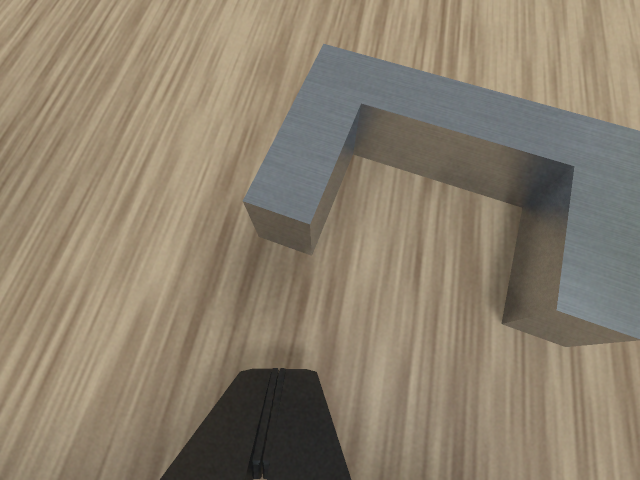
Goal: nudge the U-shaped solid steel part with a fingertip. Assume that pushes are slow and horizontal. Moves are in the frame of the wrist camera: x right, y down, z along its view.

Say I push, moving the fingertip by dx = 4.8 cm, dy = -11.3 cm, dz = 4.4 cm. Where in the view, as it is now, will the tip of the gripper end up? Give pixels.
(417, 33)

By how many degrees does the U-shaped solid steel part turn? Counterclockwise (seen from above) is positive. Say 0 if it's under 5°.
-37
